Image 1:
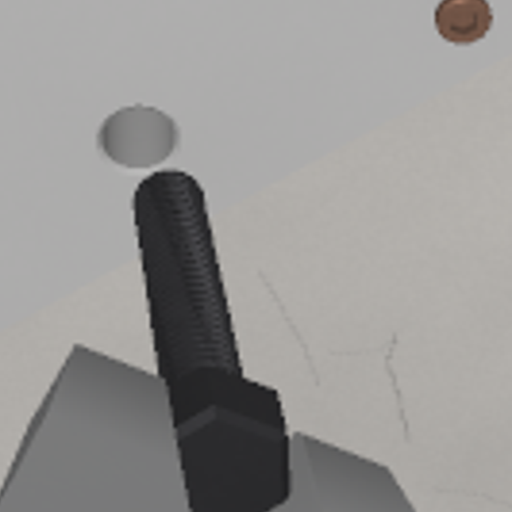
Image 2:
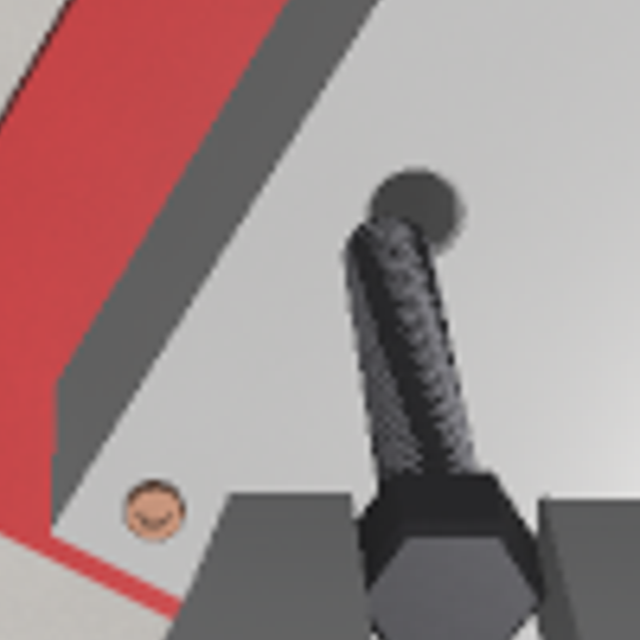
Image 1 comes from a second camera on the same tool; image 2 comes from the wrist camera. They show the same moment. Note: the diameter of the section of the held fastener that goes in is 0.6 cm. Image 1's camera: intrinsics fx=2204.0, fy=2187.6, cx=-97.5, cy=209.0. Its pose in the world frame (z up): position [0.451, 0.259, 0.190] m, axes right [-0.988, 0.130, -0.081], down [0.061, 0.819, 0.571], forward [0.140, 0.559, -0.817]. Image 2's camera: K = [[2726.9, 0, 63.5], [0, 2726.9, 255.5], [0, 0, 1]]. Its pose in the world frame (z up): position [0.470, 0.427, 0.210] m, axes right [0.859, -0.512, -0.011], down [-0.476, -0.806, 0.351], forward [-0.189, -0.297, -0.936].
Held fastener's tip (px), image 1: [168, 199]
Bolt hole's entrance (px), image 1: [138, 141]
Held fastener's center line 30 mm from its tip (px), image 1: [205, 398]
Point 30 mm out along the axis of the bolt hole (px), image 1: [141, 363]
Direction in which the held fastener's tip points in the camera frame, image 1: [0.02, -0.47, 0.88]
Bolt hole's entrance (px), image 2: [413, 214]
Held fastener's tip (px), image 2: [387, 253]
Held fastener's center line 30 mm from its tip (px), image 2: [431, 502]
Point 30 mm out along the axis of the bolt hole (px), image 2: [469, 387]
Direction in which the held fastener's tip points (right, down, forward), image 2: [0.02, -0.47, 0.88]
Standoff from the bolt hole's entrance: 7.2 mm
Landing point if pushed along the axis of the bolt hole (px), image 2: [376, 216]
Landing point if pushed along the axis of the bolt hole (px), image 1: [166, 151]
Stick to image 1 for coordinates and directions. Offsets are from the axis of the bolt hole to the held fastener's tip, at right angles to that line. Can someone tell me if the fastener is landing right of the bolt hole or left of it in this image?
It's landing right of it.
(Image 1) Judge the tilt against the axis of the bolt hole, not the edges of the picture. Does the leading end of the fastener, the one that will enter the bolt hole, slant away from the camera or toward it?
away
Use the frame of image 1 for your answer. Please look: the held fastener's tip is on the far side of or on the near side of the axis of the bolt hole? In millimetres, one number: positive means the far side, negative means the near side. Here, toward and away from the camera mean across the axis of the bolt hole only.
1.1
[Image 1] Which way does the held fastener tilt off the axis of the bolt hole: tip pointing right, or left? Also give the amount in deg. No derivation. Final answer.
Left, 4.0 deg
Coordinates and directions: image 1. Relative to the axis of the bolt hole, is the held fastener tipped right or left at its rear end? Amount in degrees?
Right, 4.0 deg
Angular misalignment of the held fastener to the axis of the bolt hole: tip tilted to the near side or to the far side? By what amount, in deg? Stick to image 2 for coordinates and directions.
Near side, 7.1 deg
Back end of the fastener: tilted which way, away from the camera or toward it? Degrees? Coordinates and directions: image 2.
Away from the camera, 7.1°
